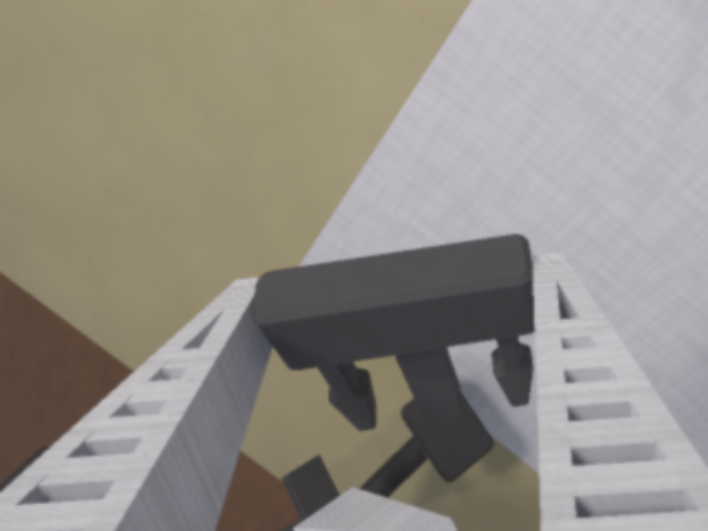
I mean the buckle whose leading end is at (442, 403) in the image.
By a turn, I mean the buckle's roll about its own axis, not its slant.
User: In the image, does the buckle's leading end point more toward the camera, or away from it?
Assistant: away
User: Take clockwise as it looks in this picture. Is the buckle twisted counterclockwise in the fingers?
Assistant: yes
